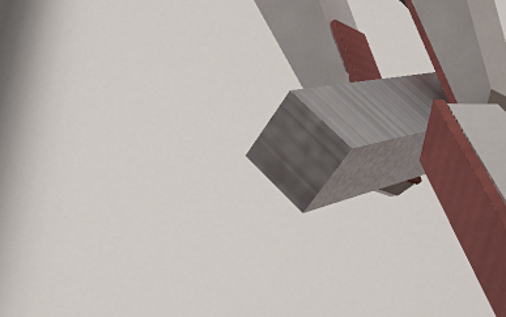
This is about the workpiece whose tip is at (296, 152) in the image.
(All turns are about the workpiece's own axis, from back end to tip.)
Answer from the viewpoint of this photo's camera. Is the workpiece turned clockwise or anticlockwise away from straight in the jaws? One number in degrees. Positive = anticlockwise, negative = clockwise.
15
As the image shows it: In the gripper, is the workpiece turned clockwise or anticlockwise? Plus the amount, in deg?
anticlockwise, 15°
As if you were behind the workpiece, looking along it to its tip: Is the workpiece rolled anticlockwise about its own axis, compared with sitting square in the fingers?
no
